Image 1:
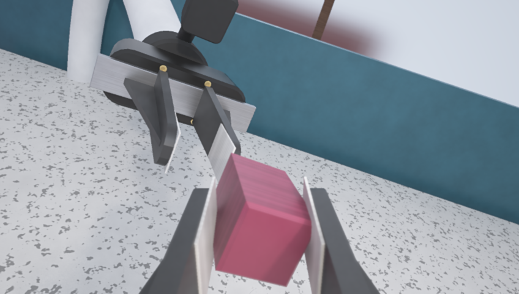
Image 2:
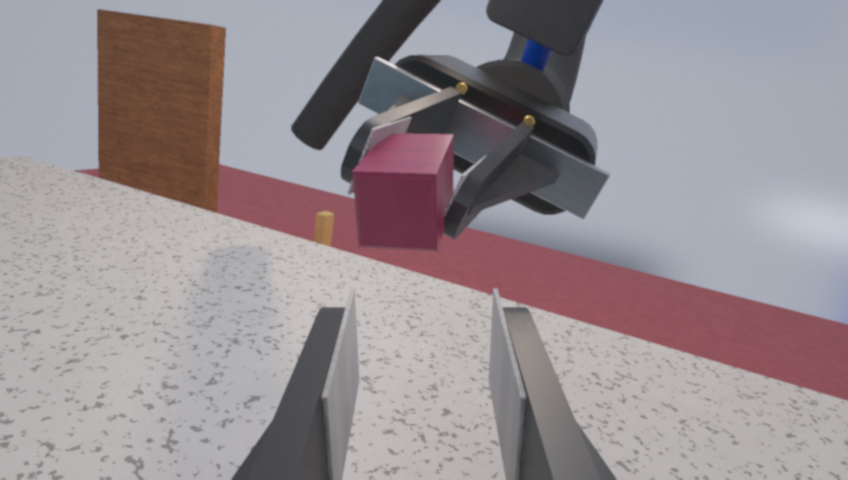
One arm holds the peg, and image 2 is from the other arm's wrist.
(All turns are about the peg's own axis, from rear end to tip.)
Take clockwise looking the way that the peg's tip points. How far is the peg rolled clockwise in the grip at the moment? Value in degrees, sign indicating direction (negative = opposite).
23.4
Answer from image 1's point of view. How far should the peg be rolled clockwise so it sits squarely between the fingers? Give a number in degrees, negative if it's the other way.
-23.4
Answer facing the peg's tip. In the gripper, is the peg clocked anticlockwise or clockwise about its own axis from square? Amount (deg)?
anticlockwise, 23.4°
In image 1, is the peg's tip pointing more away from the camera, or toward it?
away
